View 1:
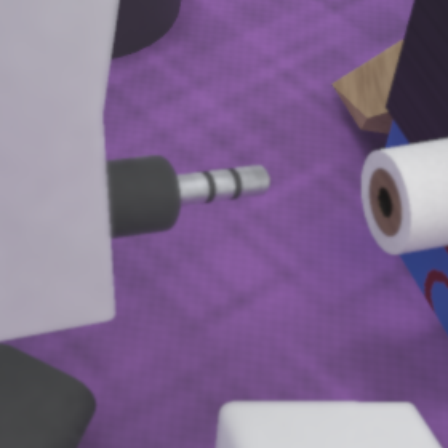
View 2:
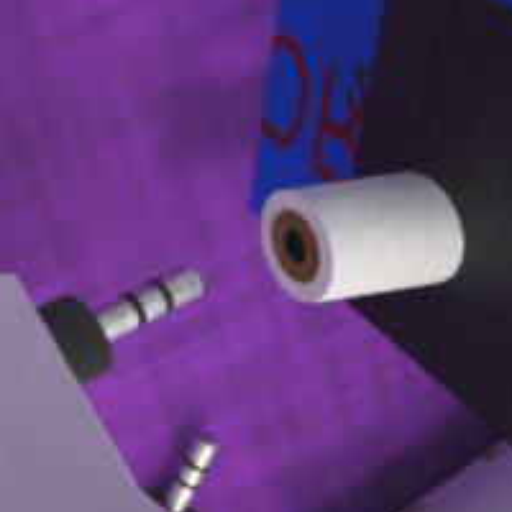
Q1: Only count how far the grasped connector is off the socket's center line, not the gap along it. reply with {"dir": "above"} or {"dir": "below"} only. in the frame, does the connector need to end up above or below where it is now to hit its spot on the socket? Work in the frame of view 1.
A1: {"dir": "below"}

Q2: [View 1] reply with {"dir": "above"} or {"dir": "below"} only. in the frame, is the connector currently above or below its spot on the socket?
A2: {"dir": "above"}

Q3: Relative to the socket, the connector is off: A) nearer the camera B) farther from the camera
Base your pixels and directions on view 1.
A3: A

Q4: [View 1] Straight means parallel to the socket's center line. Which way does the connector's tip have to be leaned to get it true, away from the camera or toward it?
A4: Toward

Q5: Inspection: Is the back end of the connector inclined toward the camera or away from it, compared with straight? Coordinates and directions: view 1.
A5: The back end is inclined 16° toward the camera.

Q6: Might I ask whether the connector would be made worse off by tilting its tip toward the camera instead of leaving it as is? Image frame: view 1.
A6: No

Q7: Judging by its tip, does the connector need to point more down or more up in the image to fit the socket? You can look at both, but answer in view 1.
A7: up
